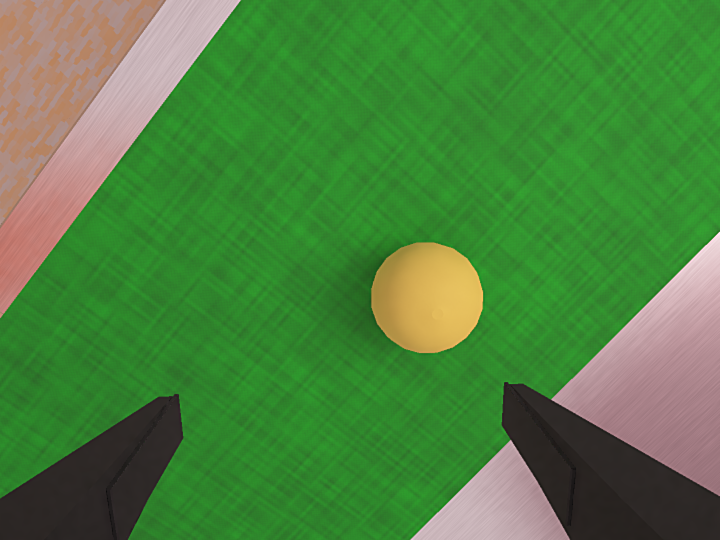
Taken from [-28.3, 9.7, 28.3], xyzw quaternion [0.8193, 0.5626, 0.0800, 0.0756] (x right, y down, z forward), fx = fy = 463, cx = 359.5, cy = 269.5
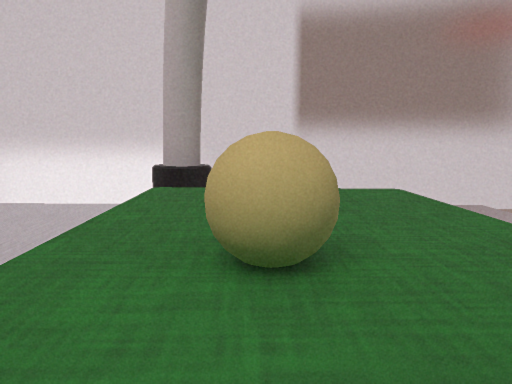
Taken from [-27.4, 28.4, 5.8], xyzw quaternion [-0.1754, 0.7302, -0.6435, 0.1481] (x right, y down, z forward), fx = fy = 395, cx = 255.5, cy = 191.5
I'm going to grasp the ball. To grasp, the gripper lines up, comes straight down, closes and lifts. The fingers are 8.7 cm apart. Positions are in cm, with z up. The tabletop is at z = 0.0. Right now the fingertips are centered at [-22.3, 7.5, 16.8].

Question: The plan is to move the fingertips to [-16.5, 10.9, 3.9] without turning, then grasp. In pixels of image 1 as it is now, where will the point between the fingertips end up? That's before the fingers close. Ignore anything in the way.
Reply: [434, 358]

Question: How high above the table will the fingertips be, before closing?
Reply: 3.9 cm

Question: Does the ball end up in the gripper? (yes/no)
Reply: no

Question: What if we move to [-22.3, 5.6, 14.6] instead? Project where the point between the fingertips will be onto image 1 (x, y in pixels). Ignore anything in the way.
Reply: [287, 395]
